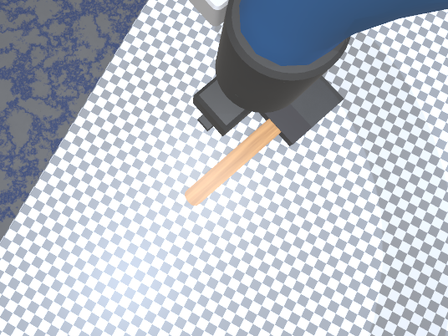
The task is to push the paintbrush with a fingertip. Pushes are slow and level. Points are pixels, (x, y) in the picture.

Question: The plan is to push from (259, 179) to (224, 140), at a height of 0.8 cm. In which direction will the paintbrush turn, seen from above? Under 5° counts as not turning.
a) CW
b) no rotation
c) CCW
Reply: a
